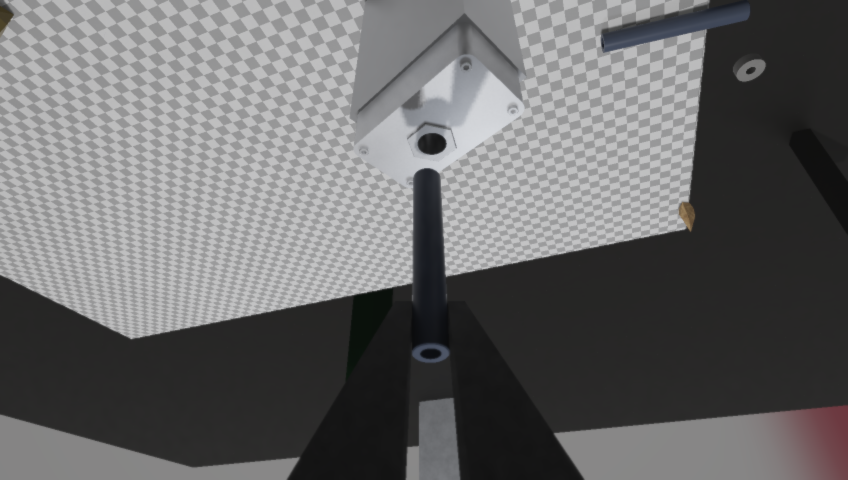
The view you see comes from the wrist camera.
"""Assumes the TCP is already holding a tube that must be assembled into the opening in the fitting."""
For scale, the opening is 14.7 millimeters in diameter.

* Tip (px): (426, 178)
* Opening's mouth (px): (432, 144)
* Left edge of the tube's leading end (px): (413, 179)
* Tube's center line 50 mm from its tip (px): (428, 257)
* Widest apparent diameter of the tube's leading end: 27 px
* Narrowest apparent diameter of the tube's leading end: 21 px
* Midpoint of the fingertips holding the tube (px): (429, 310)
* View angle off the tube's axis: 40°
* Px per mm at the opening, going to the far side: 1.5
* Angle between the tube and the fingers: 29°
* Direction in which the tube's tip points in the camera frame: [-0.01, -0.73, 0.68]
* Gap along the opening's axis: 20.8 mm
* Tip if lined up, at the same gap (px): (432, 174)
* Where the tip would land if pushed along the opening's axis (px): (426, 148)

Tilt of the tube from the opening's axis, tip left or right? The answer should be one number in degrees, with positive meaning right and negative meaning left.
-1

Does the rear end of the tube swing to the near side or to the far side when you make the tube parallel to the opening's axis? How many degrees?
Far side, 7°

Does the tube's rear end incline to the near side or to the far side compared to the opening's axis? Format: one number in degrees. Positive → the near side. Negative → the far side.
7

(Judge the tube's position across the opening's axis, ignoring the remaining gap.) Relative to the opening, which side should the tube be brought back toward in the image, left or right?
Right

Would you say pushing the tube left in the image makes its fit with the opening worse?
Yes

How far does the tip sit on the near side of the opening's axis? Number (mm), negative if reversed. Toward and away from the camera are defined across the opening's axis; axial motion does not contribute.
-3.0

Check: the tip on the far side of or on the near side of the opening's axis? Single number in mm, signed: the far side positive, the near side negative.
3.0
